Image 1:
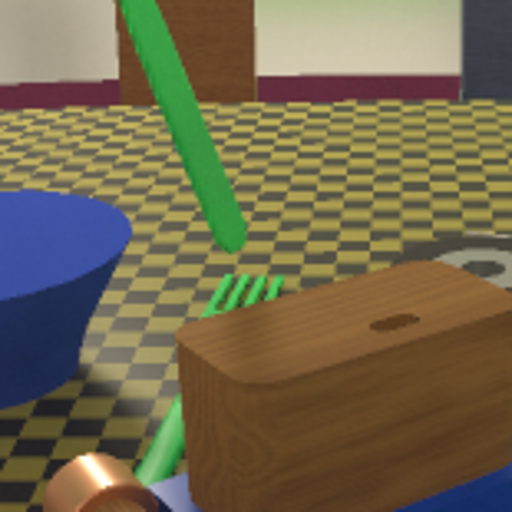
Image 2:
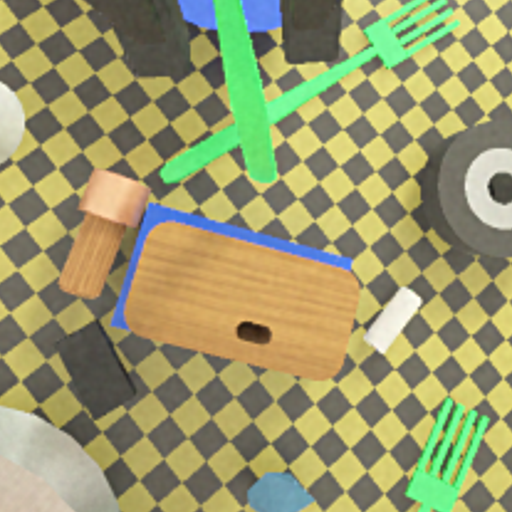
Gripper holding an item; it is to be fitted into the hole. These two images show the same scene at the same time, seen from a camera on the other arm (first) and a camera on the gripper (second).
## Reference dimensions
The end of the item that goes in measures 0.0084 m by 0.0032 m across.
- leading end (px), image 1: (237,249)
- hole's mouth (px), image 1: (394,322)
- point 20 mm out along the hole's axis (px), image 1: (393,226)
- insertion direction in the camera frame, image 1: [0.00, 0.91, 0.42]
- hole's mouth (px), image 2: (253,333)
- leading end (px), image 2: (263,179)
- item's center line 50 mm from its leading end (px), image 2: (247,102)
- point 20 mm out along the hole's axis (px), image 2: (262,344)
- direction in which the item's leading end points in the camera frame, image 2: [0.02, 0.39, 0.92]
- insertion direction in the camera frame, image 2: [-0.17, 0.13, 0.98]
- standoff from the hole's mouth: 5 mm
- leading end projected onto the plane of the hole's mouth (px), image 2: (262,181)
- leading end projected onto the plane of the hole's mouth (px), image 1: (238,269)
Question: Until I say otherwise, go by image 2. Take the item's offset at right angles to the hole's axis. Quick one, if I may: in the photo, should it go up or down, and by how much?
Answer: Down, 45 mm
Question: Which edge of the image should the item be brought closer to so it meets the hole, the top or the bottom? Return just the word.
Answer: bottom
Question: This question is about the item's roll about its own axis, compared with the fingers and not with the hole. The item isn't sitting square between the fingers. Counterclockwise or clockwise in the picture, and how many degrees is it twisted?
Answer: Clockwise, 13°
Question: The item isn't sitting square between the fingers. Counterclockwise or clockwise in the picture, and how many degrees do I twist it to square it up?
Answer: Counterclockwise, 13°
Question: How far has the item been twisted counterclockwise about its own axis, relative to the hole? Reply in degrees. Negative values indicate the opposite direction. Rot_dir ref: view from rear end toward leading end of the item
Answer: +6
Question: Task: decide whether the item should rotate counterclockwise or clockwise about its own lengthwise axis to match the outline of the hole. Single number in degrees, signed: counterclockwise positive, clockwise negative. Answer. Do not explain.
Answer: -6
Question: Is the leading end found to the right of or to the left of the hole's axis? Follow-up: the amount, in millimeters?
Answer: right, 2 mm
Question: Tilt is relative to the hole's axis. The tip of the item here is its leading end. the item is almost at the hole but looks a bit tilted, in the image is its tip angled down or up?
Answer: its tip is angled down.
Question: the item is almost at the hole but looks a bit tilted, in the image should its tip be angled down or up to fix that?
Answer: its tip should be angled up.
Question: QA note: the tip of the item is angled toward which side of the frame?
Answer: Right
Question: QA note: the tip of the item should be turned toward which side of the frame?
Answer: Left
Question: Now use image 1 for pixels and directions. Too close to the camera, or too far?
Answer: Too far.
